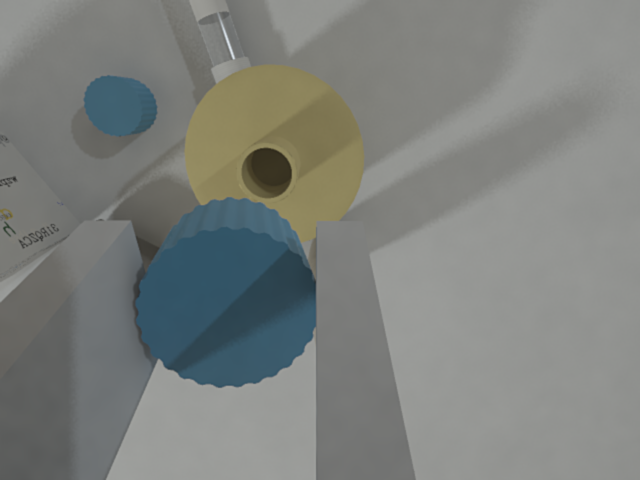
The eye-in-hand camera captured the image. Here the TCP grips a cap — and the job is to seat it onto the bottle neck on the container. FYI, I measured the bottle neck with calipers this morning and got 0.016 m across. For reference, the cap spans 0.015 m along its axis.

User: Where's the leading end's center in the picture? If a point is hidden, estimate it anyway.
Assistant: (235, 265)
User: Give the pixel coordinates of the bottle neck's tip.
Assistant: (266, 173)
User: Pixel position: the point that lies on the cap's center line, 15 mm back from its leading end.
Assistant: (231, 311)
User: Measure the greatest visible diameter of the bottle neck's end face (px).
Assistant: 63 px
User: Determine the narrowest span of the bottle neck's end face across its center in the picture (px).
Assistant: 60 px
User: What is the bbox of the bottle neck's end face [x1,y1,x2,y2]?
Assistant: [235, 141, 297, 203]
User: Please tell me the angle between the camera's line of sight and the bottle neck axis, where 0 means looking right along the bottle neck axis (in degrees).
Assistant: 12°
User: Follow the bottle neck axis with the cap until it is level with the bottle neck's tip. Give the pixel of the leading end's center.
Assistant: (267, 200)
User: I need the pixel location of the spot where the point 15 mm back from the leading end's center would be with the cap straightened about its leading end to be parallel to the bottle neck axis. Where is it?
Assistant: (211, 312)
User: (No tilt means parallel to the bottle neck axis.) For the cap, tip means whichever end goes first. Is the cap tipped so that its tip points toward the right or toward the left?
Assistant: Its tip points toward the left.
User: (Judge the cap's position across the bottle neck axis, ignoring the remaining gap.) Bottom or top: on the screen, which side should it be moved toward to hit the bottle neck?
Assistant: top
